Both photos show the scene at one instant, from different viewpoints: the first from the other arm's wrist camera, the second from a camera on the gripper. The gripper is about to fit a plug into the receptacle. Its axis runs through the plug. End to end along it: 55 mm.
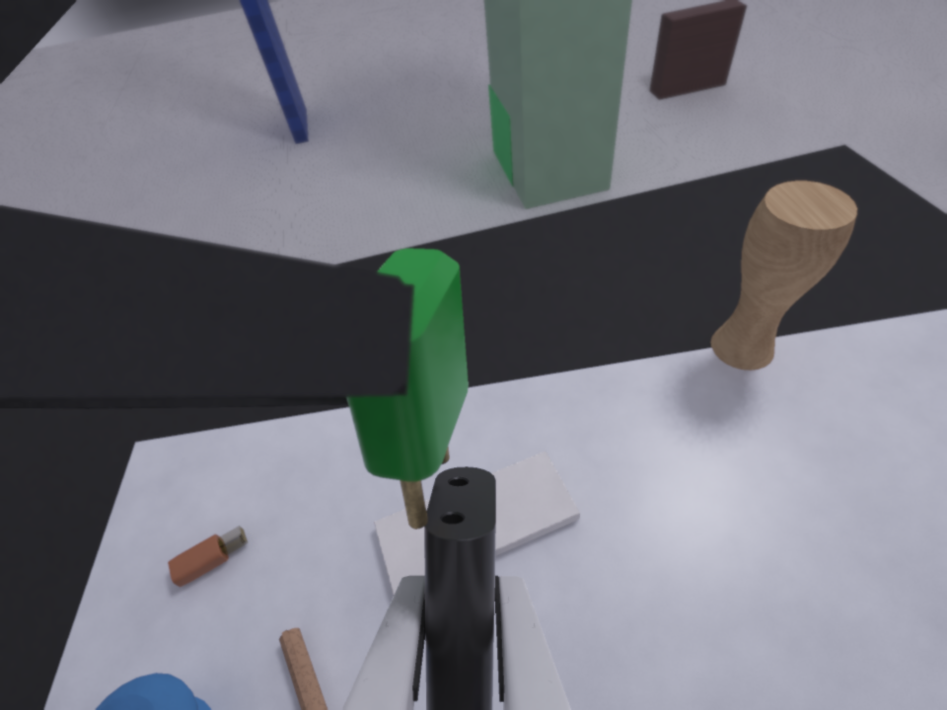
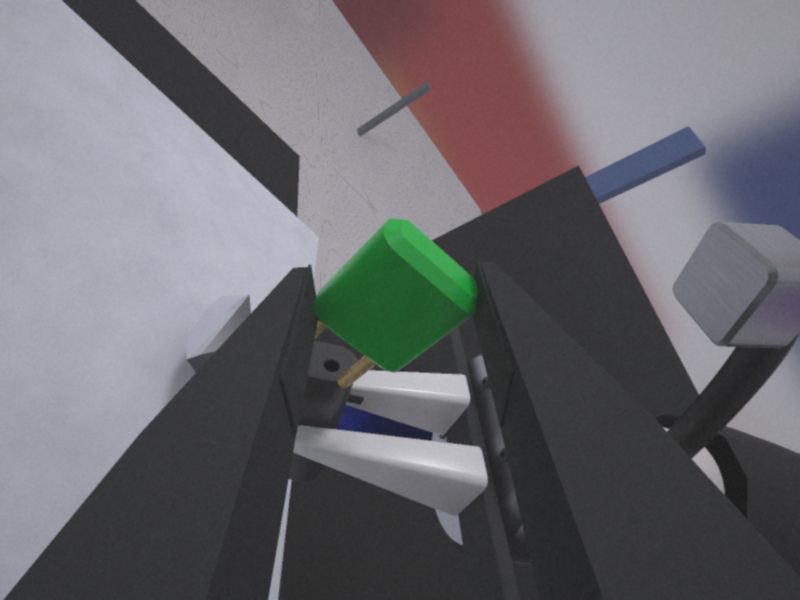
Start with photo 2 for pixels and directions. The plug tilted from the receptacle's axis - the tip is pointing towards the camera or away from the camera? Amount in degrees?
1° away
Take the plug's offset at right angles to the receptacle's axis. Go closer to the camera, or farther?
Farther.
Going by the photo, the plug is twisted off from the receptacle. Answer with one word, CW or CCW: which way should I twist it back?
CCW
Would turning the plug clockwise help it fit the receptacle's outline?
No.
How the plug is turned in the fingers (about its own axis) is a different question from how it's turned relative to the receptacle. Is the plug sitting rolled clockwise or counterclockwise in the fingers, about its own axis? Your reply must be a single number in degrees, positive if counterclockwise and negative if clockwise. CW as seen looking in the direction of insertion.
-13
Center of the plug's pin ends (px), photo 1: [430, 489]
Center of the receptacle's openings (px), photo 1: [455, 498]
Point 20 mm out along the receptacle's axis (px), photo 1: [455, 421]
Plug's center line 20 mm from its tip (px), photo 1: [420, 427]
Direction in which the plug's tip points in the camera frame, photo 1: [0.05, 0.82, 0.57]
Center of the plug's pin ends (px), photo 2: [318, 366]
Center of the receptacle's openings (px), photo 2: [303, 360]
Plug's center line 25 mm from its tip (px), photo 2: [367, 323]
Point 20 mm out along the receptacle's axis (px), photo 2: [313, 316]
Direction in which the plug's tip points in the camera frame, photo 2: [-0.66, 0.57, 0.50]
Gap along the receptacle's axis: 5 mm
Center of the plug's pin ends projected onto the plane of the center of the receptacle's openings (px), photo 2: [316, 375]
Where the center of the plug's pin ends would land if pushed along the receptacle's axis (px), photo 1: [430, 507]
